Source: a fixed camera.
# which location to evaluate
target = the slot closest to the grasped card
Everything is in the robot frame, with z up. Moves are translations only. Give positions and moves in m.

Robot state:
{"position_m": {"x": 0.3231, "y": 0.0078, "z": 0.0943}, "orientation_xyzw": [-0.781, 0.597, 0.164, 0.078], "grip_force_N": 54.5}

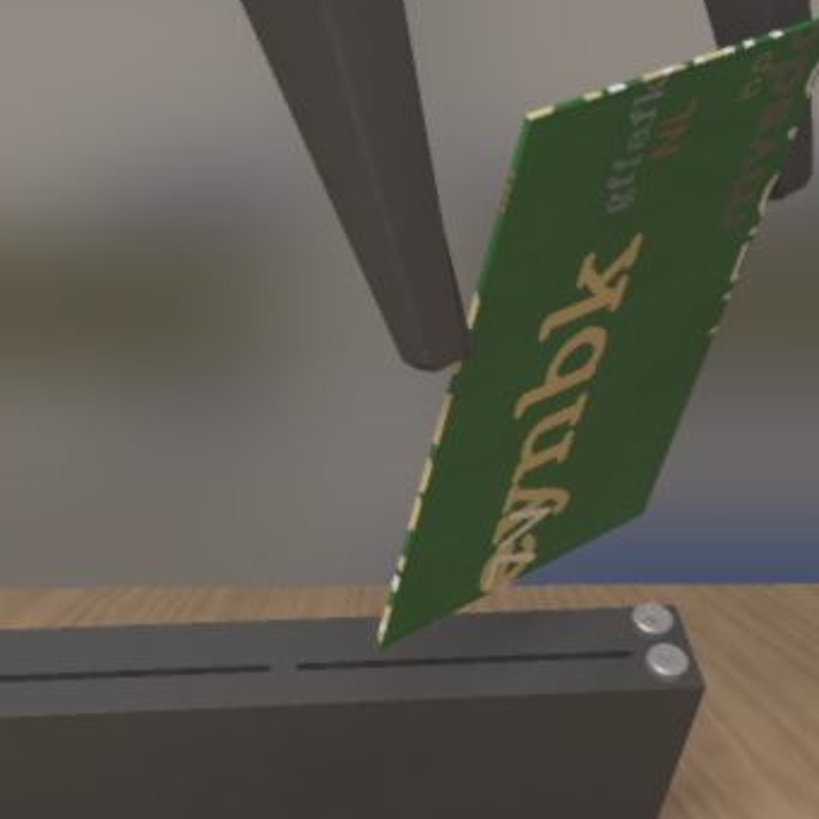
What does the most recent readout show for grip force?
54.5 N
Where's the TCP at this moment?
{"x": 0.3231, "y": 0.0078, "z": 0.0943}
